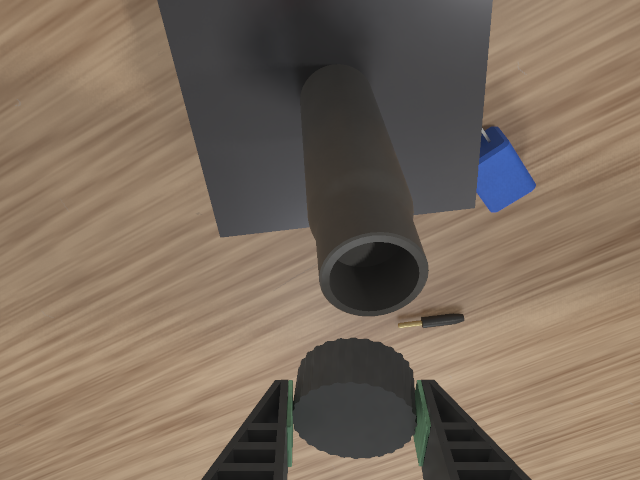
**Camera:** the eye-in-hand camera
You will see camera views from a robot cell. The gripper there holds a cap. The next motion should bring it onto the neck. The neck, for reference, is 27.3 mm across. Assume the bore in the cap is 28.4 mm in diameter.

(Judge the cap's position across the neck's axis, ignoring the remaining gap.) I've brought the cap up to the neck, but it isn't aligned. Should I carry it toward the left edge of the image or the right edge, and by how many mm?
The right edge, 9.2 mm

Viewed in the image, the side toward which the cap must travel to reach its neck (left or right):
Right

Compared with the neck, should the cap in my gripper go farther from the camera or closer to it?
It should go closer to the camera.

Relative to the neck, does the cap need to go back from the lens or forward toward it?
Forward toward the lens, 33.4 mm.

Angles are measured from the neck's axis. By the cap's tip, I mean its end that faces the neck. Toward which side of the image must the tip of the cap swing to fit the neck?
Left
